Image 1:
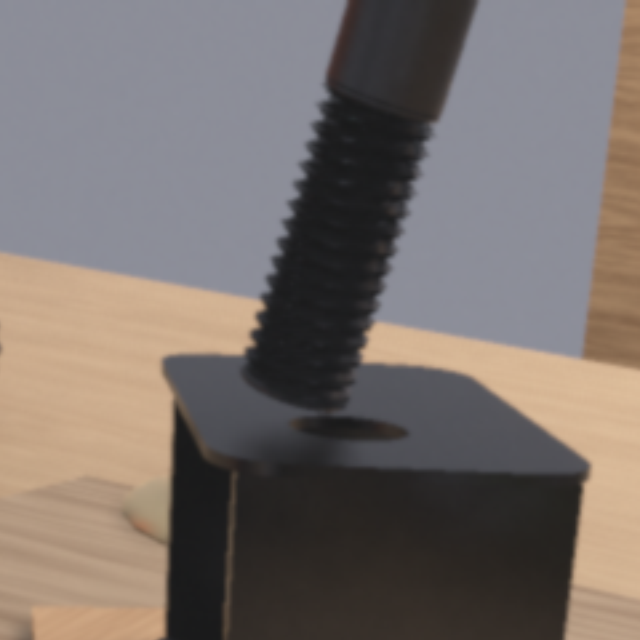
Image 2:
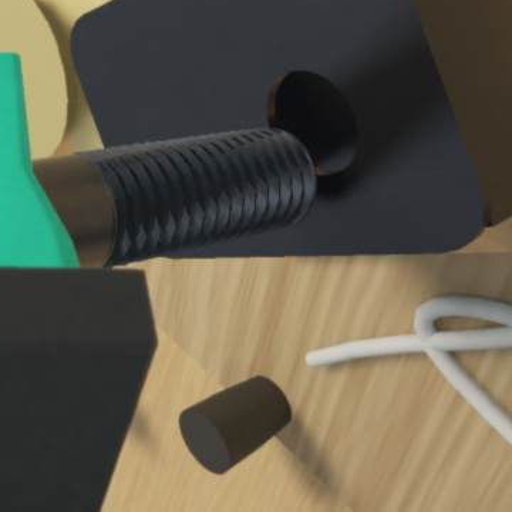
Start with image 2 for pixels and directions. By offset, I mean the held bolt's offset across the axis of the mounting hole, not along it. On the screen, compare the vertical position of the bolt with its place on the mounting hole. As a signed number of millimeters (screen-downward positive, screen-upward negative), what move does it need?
-6.4 mm
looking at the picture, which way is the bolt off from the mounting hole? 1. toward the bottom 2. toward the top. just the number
1
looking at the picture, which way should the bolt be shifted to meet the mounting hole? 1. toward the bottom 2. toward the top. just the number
2
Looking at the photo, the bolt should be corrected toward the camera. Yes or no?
Yes
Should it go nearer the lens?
Yes
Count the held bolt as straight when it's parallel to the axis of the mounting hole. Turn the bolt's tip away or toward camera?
toward
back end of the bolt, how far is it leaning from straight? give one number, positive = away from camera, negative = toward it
-10°
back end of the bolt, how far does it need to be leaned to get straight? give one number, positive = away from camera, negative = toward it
+10°
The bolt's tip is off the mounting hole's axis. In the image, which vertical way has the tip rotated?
Down
